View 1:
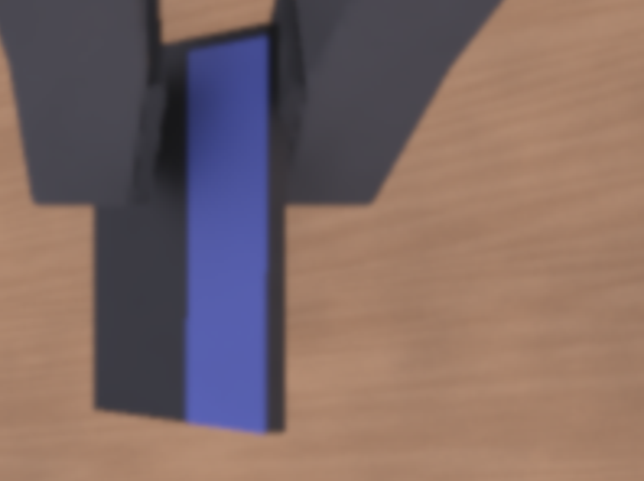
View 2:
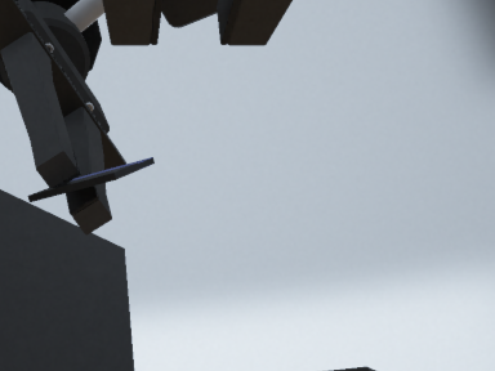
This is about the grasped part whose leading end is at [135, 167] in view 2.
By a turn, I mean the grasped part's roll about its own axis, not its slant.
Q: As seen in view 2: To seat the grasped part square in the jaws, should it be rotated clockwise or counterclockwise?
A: counterclockwise

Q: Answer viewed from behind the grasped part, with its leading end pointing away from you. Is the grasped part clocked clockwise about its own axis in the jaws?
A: no
